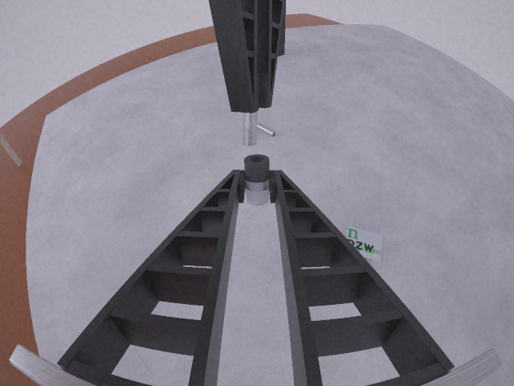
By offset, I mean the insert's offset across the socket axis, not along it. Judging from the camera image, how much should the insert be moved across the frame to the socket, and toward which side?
3.4 mm toward the right
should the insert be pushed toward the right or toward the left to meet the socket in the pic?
toward the right
